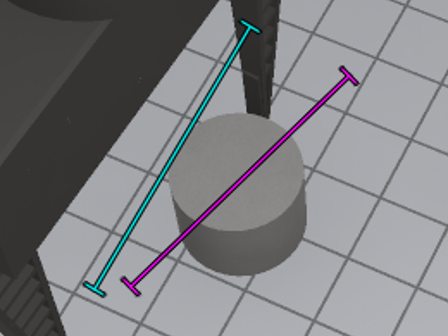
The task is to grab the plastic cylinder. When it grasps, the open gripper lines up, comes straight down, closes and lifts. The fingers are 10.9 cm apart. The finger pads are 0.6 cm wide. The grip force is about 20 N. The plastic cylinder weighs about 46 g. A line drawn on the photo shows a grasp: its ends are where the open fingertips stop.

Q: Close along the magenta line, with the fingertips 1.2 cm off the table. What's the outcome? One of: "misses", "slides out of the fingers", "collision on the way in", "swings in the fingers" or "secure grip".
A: secure grip
